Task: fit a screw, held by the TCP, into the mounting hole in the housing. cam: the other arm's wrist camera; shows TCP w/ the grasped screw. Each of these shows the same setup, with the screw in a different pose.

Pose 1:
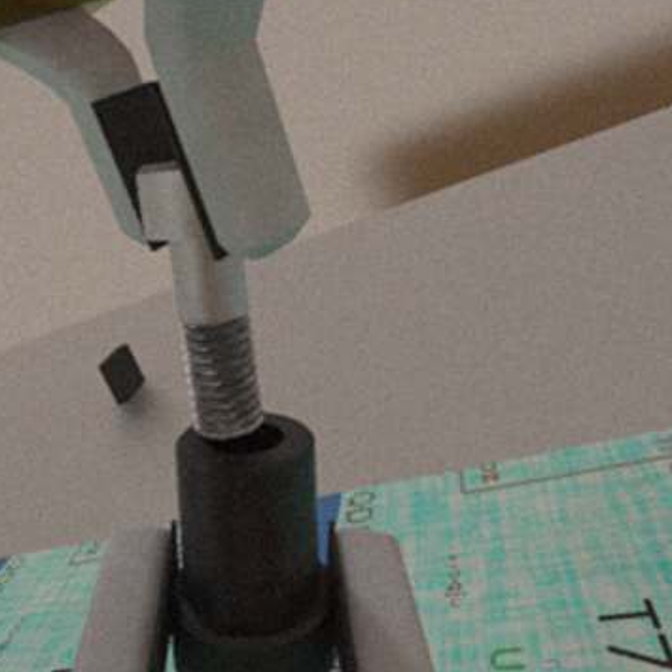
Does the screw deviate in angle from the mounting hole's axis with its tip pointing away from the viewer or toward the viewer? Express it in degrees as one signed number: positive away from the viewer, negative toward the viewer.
3

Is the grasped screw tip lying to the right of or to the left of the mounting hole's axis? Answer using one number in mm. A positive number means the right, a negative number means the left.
-2

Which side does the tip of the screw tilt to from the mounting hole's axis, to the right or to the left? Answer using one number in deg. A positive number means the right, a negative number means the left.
5
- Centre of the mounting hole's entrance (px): (245, 436)
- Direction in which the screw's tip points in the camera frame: [0.12, 0.98, 0.14]
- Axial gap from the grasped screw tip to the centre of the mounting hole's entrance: 0 mm

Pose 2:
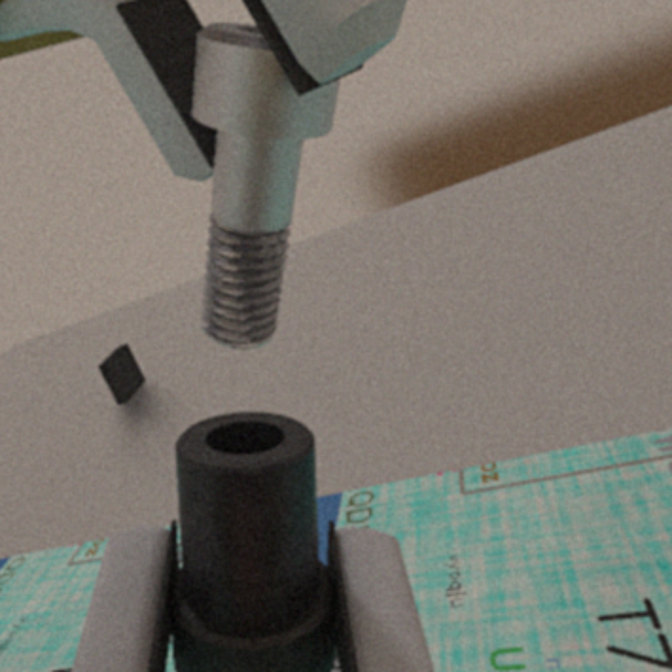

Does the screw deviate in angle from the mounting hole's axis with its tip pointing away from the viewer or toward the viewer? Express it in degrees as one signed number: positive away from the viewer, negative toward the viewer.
19

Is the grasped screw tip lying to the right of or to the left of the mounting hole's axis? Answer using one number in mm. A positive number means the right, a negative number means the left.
0

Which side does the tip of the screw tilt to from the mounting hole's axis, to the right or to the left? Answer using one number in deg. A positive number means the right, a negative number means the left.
-8
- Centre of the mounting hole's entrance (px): (245, 436)
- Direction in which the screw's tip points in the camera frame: [-0.11, 0.91, 0.40]
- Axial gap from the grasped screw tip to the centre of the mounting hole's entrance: 12 mm

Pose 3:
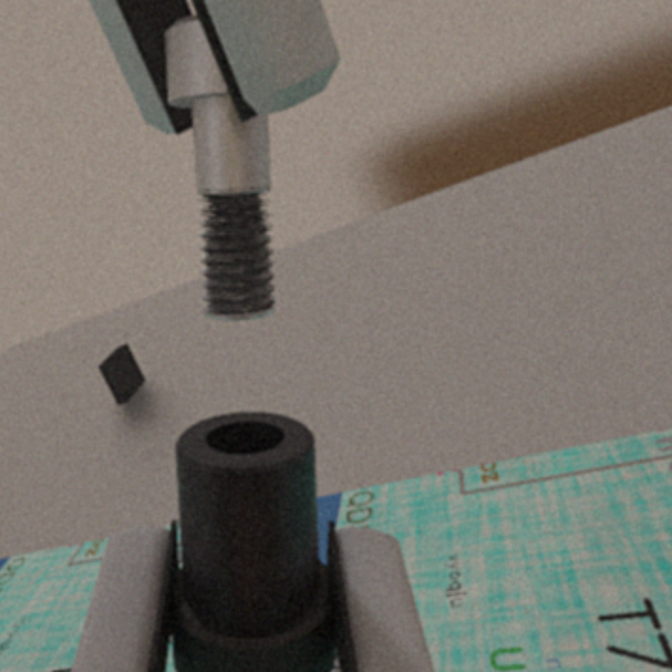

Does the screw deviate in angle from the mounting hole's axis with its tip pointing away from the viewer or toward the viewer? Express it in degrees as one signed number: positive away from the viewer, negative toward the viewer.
0

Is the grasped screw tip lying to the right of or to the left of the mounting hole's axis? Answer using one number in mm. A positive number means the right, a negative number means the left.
0

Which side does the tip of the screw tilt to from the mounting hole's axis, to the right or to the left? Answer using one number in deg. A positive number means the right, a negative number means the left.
0
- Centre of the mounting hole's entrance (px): (245, 436)
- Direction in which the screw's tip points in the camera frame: [0.04, 1.00, 0.09]
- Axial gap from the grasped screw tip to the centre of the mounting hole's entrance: 14 mm

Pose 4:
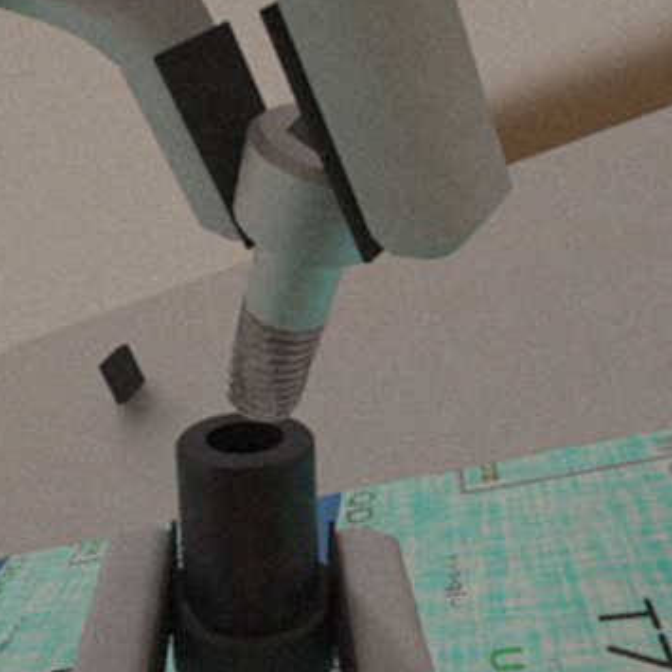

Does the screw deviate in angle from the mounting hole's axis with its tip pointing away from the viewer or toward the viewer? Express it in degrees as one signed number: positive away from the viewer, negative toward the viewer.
32

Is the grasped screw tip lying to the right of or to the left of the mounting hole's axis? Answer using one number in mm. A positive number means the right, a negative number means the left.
2

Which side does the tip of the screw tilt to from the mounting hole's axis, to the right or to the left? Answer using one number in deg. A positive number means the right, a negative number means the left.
-11
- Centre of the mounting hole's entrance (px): (245, 436)
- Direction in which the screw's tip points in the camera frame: [-0.16, 0.79, 0.59]
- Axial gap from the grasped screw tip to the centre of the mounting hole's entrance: 6 mm

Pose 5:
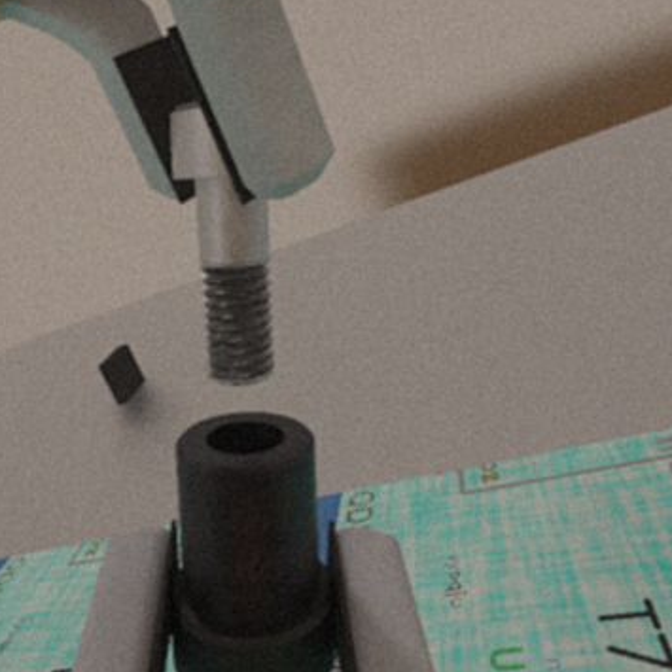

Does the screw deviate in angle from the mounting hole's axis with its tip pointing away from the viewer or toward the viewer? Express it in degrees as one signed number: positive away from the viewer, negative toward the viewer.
0

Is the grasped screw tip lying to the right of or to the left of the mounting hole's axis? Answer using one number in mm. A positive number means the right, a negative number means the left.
0

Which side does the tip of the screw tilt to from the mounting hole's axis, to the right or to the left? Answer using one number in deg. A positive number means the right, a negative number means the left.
0
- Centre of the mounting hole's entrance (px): (245, 436)
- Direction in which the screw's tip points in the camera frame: [0.04, 1.00, 0.09]
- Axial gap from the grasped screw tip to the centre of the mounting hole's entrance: 6 mm

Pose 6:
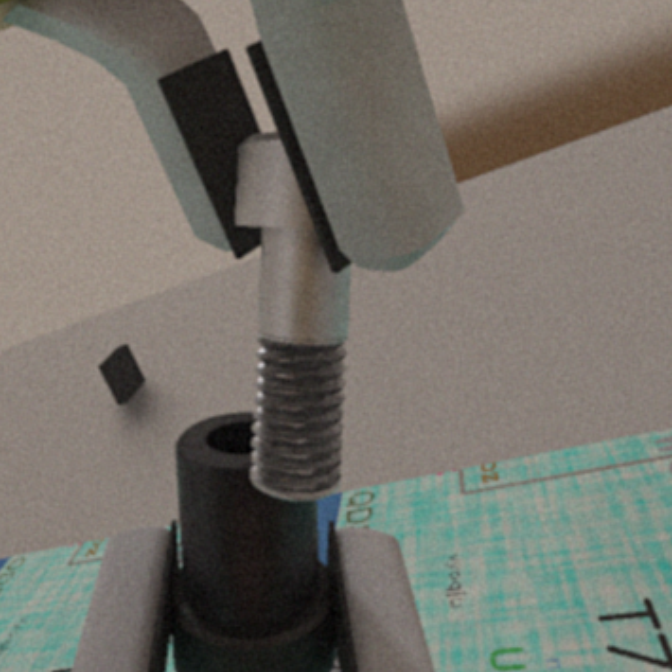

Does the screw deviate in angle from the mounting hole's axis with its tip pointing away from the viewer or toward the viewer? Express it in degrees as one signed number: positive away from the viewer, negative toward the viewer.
-4

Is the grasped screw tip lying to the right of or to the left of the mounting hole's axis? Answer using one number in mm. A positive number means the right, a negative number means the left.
5

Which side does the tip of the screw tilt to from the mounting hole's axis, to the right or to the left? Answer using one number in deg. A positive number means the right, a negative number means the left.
-5
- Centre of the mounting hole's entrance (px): (245, 436)
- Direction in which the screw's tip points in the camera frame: [-0.05, 1.00, 0.02]
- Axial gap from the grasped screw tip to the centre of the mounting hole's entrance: 1 mm

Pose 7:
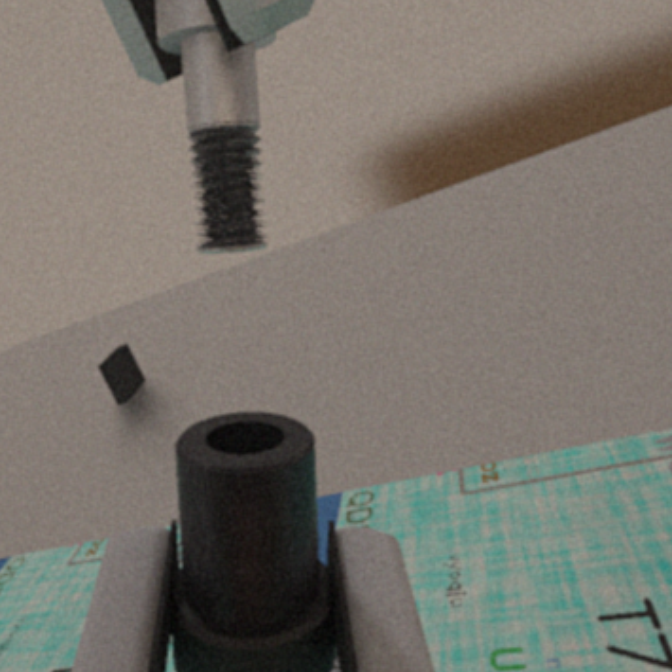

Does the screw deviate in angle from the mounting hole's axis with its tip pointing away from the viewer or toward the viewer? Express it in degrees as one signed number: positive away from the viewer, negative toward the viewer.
-2

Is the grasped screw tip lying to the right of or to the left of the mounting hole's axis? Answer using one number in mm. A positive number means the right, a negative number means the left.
0

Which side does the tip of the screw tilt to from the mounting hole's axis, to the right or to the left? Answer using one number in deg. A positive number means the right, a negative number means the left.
1
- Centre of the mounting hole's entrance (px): (245, 436)
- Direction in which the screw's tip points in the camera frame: [0.07, 1.00, 0.05]
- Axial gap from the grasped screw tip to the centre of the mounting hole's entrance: 20 mm

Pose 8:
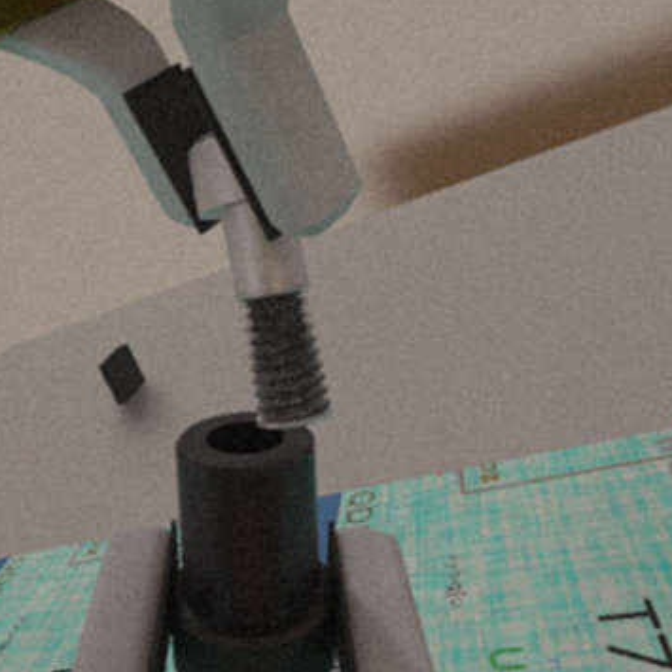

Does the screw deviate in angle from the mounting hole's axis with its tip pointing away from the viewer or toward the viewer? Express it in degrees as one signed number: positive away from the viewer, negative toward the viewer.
-11

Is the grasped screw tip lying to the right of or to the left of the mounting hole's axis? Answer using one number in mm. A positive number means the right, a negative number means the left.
5

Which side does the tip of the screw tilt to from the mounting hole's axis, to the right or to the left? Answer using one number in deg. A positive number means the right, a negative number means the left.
8
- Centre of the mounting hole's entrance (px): (245, 436)
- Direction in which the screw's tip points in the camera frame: [0.17, 0.98, -0.11]
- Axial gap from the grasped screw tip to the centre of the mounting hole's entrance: 3 mm
